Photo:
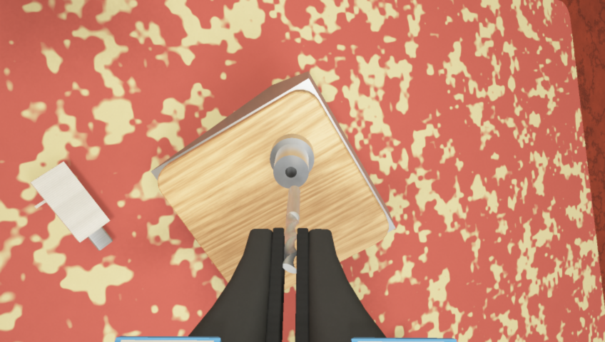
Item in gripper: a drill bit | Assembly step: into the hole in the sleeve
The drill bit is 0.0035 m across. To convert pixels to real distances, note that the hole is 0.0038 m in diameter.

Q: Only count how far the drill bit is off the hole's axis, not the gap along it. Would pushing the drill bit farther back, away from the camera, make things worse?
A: Yes
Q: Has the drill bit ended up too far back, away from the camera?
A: Yes
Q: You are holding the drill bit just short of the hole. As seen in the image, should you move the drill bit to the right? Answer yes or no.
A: No
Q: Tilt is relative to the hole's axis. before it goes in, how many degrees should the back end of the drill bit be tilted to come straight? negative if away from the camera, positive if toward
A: -3°
